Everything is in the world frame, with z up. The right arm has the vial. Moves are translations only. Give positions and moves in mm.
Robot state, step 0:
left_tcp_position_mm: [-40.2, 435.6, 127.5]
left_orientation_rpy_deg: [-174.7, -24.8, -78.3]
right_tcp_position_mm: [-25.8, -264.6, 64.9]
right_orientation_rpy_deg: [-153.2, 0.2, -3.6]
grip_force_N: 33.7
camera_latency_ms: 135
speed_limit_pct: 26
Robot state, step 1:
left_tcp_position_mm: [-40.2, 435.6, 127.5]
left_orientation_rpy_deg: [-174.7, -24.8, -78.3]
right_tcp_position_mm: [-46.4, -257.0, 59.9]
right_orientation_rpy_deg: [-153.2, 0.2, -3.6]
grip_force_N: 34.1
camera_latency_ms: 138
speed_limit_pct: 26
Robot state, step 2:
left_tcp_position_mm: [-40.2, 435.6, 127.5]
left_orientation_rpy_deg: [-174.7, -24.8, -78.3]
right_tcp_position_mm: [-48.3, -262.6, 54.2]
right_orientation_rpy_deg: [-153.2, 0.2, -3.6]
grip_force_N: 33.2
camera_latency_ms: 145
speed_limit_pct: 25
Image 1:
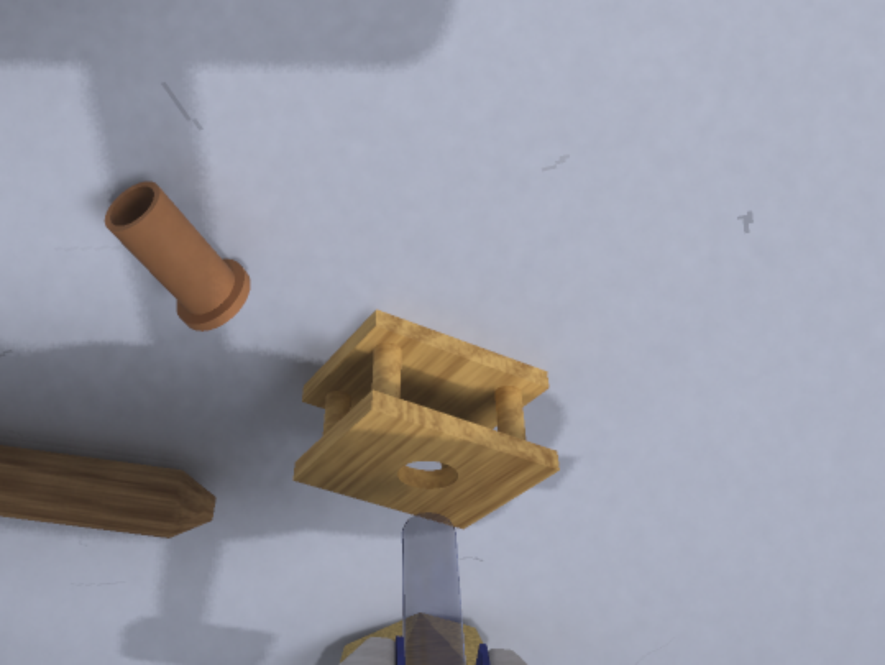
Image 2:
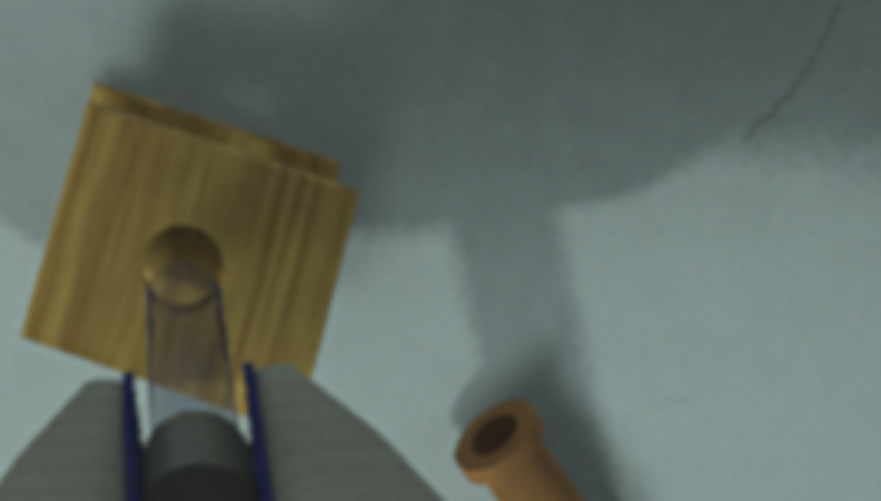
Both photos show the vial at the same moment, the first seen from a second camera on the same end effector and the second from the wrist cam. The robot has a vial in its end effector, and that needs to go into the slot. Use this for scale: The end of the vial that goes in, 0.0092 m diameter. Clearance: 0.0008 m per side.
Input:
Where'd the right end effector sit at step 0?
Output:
[-25.8, -264.6, 64.9]
